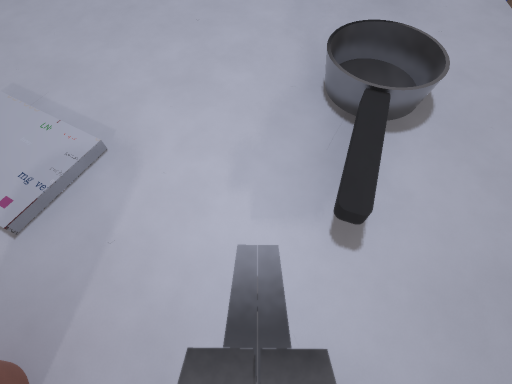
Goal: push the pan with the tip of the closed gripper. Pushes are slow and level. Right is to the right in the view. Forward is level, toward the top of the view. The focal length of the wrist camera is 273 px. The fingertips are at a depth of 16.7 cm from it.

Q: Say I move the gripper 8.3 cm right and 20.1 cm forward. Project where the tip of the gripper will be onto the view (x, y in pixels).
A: (341, 57)

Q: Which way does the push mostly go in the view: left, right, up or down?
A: up

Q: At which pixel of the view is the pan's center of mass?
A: (375, 81)

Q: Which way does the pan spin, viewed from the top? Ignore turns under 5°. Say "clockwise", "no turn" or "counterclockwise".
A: clockwise

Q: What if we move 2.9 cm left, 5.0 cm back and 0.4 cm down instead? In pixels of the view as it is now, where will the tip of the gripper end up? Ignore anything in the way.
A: (202, 349)

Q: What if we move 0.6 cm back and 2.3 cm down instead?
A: (257, 274)

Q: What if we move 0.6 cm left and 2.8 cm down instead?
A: (248, 267)
